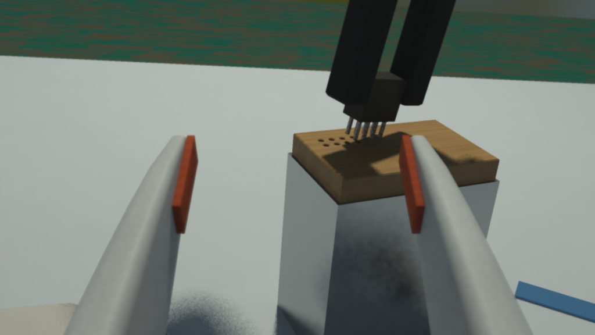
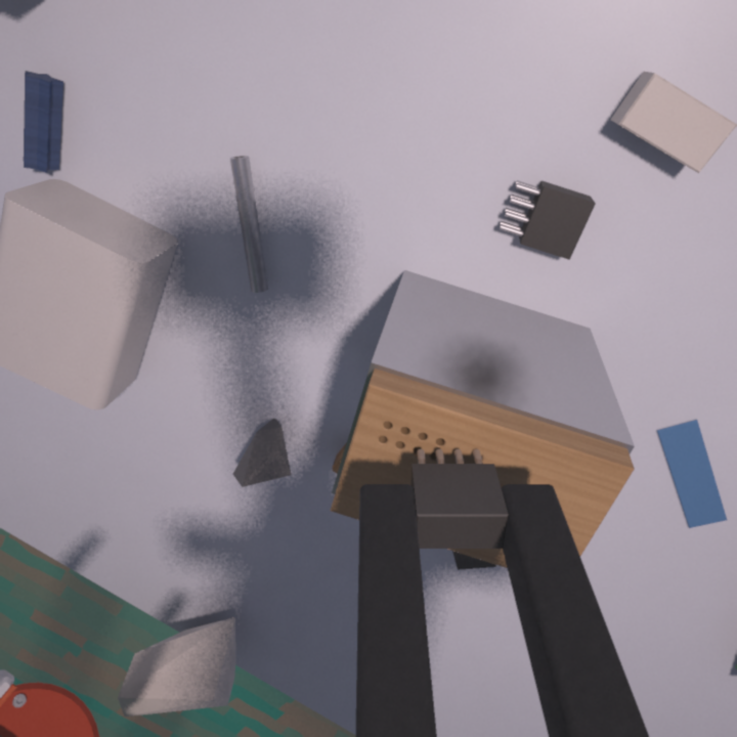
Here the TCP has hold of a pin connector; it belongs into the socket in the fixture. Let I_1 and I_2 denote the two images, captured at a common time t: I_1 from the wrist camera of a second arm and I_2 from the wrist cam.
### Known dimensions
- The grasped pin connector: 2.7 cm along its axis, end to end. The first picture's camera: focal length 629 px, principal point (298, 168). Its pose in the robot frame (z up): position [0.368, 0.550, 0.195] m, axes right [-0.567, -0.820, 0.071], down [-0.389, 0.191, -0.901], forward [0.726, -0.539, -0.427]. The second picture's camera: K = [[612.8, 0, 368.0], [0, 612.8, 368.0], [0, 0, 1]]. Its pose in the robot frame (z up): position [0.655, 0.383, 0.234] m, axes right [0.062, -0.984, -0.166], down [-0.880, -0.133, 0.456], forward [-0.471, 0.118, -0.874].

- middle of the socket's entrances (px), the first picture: (339, 141)
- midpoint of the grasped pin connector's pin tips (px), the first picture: (363, 135)
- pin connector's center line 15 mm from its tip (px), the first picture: (373, 102)
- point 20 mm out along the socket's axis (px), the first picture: (344, 96)
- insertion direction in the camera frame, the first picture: [-0.07, 0.90, 0.43]
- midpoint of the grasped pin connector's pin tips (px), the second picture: (447, 459)
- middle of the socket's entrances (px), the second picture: (411, 441)
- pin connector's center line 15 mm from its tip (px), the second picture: (454, 496)
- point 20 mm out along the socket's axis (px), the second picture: (402, 486)
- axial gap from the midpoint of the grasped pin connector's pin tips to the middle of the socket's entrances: 0.002 m
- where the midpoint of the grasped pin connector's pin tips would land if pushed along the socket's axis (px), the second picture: (448, 455)
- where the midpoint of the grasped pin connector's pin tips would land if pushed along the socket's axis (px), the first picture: (363, 139)
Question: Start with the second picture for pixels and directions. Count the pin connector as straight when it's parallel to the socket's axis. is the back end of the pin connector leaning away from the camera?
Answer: yes
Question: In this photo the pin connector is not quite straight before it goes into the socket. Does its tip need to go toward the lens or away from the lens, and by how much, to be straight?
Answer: Away from the lens, 3°
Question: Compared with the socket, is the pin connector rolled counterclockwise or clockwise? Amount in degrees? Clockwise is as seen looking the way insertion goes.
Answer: 15° counterclockwise
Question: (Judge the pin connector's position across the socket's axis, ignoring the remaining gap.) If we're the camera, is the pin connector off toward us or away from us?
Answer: away from us
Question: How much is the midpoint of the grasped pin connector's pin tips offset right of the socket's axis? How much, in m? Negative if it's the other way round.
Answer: 0.011
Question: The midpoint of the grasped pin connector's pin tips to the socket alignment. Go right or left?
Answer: left
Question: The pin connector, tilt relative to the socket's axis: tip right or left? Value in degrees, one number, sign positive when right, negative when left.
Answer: -10
